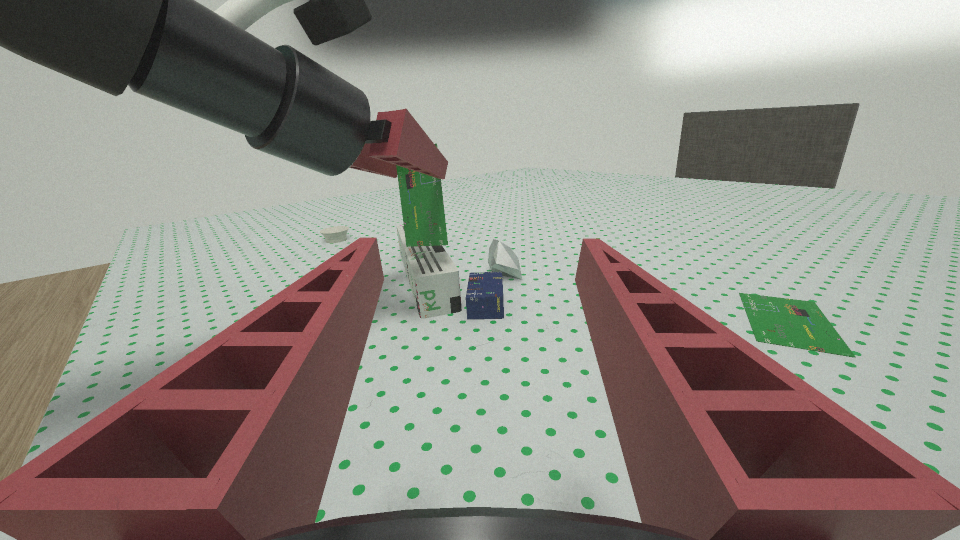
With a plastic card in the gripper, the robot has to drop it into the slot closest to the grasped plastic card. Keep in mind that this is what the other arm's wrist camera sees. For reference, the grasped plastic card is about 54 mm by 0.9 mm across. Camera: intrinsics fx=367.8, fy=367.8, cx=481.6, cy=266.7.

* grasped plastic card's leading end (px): (426, 246)
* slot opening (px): (427, 262)
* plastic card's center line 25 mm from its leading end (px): (423, 218)
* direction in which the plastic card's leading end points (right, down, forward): [0.10, 0.99, 0.14]
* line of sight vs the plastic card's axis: 86.3°
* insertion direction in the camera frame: [0.05, 0.93, 0.36]
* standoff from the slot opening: 15.5 mm
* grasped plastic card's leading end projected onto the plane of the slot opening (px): (428, 261)
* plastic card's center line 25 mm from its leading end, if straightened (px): (423, 219)
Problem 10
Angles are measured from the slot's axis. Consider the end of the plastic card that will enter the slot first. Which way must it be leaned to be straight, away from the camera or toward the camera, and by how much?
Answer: Away from the camera, 13.5°
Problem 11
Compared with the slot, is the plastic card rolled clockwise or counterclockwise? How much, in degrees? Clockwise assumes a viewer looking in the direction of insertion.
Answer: 36.4° counterclockwise
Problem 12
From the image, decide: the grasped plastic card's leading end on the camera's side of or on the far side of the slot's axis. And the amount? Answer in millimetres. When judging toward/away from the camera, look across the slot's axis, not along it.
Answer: Hard to tell from this view: somewhere between 3.0 mm to the camera's side and 9.0 mm to the far side. I'd look again from closer, or from another side.
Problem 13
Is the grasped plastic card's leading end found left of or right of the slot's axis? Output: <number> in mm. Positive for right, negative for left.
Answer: 0.5
